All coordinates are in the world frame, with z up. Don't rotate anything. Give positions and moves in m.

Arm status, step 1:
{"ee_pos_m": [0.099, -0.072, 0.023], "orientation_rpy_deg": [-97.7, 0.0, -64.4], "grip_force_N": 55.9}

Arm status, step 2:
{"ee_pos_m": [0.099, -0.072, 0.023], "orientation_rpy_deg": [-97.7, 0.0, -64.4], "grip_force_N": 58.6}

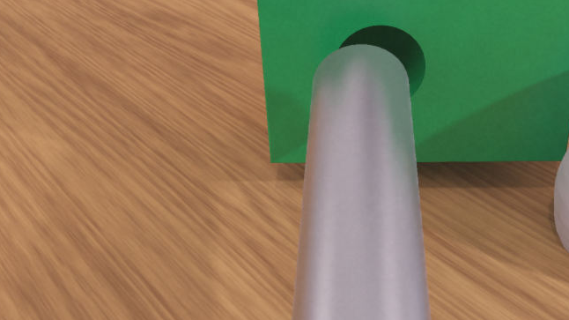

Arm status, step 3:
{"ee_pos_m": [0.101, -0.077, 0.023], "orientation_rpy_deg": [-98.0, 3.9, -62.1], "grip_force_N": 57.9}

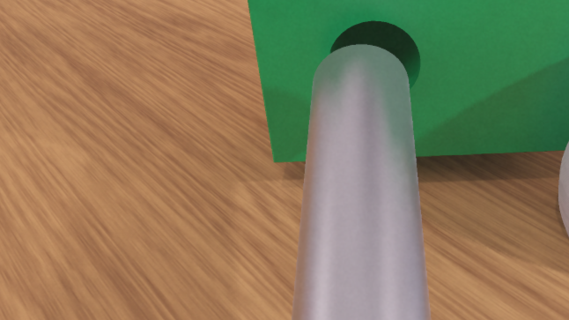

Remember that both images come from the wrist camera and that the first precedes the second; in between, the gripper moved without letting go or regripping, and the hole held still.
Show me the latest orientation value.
[-98.0, 3.9, -62.1]
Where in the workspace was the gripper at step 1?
[0.099, -0.072, 0.023]
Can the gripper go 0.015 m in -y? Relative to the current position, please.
[0.000, -0.015, 0.000]
